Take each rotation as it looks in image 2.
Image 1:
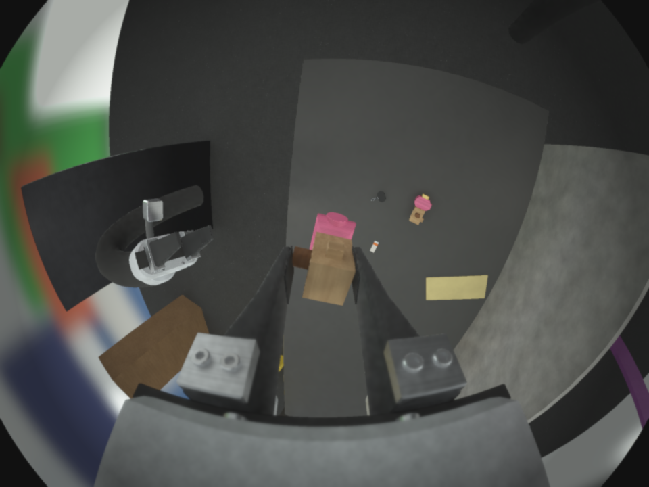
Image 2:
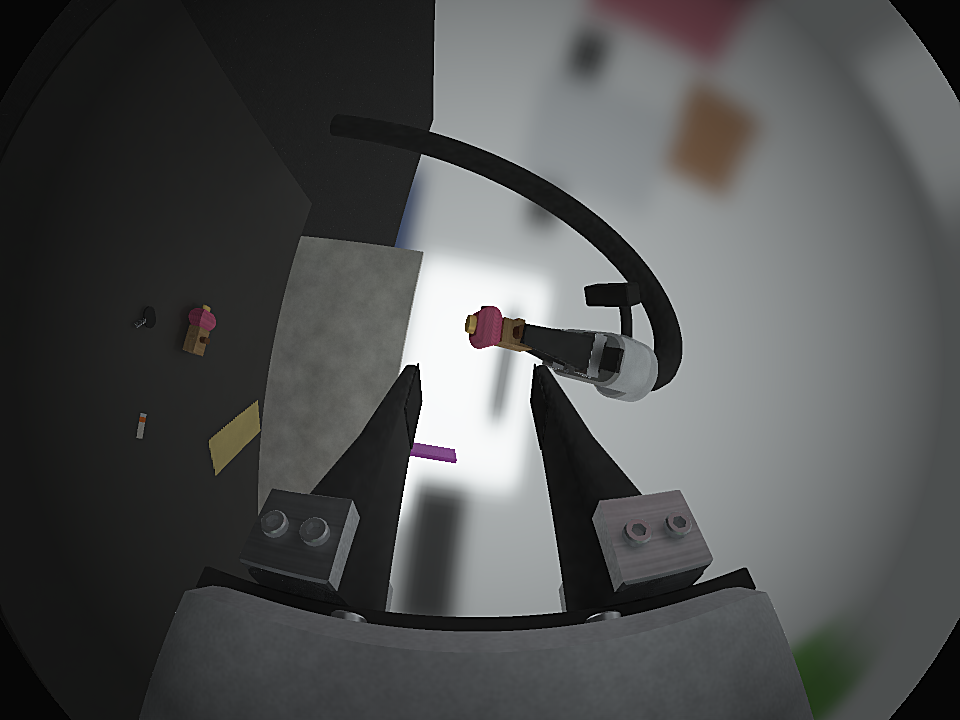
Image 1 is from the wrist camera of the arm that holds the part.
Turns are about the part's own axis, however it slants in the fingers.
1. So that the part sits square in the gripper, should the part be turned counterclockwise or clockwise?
Clockwise
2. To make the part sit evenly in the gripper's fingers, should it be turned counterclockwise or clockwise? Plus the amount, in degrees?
Clockwise, 12°
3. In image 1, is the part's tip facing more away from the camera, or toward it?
Away
